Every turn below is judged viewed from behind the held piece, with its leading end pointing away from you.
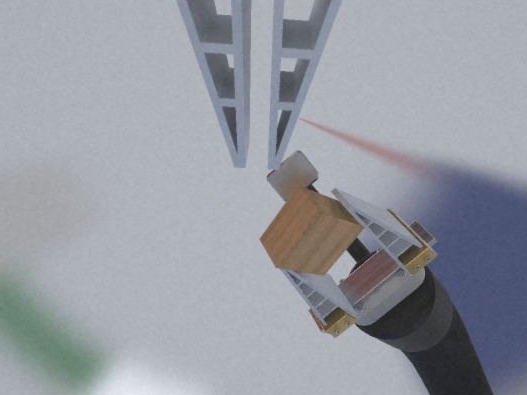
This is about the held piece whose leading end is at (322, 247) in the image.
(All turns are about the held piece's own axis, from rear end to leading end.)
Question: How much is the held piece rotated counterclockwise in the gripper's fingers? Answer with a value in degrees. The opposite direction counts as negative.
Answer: -16.3

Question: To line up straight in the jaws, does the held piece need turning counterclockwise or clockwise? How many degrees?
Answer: counterclockwise, 16.3 deg
